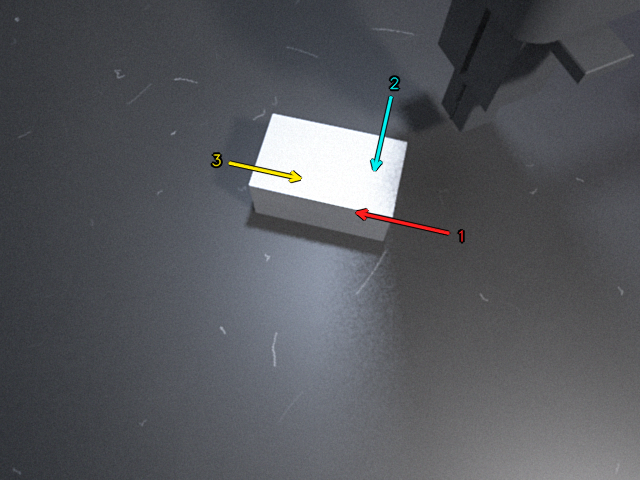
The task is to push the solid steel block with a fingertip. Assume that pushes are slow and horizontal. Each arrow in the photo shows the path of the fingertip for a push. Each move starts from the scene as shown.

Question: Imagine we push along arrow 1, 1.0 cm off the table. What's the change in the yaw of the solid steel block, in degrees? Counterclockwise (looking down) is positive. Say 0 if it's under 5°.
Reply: -15

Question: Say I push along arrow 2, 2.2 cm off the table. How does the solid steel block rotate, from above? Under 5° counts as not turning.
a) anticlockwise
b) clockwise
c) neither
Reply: b
